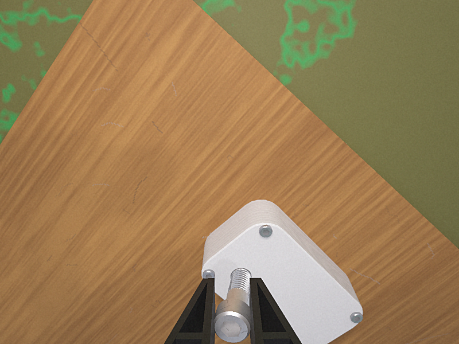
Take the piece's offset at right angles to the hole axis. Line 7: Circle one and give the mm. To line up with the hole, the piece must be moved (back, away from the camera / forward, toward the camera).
Back, away from the camera, 10 mm
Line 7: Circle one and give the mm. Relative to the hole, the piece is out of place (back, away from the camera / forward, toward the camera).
Forward, toward the camera, 10 mm
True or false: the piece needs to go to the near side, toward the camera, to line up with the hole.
False
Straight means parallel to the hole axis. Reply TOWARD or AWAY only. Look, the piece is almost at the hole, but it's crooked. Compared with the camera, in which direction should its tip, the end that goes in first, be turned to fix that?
TOWARD
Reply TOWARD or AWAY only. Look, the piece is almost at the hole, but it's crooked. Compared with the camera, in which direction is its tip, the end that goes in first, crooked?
AWAY
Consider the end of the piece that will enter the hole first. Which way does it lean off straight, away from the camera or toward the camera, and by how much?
Away from the camera, 5°
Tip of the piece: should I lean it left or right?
Left.
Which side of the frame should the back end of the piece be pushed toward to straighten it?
Right
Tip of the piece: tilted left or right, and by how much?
Right by 8°
